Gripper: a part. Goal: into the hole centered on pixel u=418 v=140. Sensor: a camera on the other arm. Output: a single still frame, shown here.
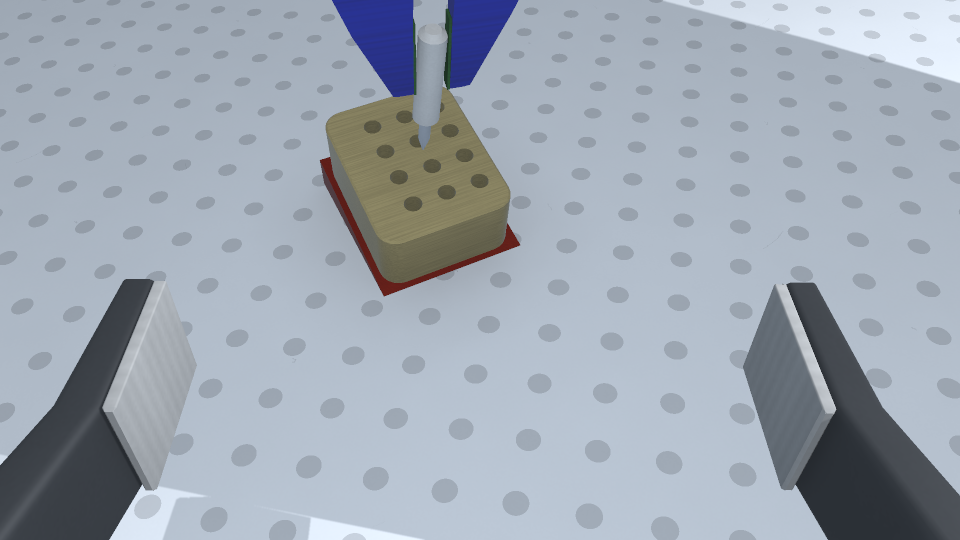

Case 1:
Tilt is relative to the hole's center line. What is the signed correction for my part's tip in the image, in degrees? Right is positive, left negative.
4°
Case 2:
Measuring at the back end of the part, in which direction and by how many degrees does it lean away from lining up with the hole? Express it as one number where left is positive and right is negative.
-4°
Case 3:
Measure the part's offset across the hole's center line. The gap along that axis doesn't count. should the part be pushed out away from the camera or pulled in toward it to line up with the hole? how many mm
pushed out away from the camera, 5.9 mm
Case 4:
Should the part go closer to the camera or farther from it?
Farther
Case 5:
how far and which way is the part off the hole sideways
1.7 mm right
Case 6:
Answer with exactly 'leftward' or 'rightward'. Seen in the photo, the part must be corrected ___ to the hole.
leftward
